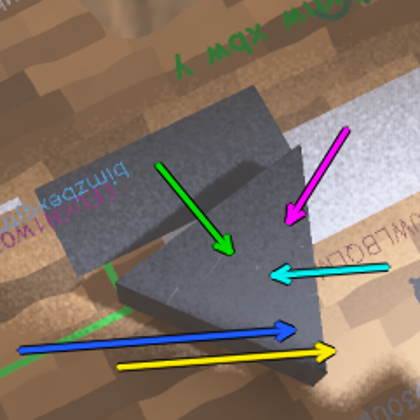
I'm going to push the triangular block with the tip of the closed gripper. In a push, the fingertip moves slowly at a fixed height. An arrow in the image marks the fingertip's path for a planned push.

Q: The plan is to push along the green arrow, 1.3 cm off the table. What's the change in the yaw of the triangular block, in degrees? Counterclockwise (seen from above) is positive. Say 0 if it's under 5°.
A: 0
